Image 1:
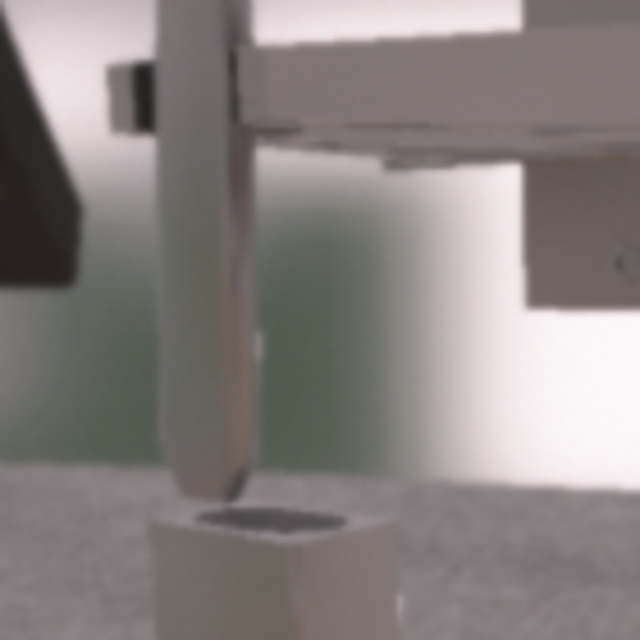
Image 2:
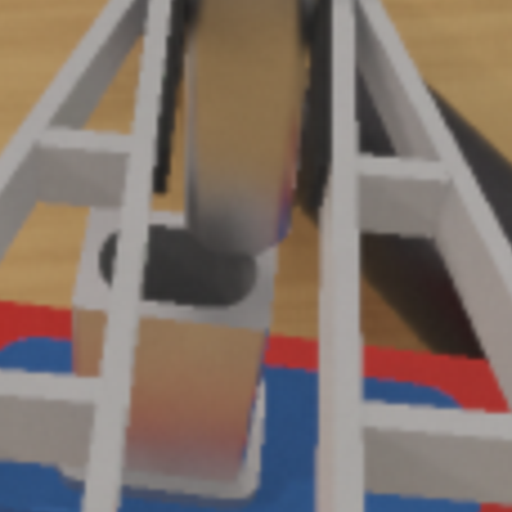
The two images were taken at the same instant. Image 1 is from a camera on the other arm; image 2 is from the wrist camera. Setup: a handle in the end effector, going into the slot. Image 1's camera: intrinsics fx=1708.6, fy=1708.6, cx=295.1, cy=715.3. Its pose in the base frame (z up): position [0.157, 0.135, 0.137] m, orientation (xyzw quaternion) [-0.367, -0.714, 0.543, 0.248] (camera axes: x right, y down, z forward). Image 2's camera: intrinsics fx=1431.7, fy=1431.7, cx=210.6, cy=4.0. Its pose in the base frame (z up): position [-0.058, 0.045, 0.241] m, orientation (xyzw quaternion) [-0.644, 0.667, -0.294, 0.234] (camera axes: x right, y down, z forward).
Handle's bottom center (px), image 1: (209, 498)
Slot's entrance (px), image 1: (270, 519)
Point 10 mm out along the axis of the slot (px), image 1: (265, 414)
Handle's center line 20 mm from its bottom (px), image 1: (206, 286)
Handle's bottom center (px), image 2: (235, 244)
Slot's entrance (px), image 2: (178, 265)
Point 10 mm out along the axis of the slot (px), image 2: (182, 211)
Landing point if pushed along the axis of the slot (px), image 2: (234, 253)
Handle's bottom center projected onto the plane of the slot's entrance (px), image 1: (210, 517)
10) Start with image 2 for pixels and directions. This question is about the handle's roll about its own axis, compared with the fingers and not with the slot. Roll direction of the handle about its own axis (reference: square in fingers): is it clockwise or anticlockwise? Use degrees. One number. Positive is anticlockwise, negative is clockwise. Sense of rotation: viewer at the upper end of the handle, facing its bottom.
0
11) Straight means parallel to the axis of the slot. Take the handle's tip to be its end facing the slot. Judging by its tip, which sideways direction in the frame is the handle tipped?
Right
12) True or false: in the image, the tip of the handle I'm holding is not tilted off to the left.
True
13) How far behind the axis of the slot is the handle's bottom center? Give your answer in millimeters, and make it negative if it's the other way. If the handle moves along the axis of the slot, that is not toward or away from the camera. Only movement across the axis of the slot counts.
2
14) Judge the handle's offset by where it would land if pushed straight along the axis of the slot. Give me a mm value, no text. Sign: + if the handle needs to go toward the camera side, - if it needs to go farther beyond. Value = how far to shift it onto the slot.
2
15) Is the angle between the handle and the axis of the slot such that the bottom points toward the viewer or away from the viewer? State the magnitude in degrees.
Away, 1 degree
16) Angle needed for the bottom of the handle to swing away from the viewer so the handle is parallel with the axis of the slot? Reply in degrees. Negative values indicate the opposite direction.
-1
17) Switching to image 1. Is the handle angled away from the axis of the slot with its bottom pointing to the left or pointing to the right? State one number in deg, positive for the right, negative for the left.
-3
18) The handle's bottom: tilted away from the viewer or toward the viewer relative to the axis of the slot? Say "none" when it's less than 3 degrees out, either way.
none
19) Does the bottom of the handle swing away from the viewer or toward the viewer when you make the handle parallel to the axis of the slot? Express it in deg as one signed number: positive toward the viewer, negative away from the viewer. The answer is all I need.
1
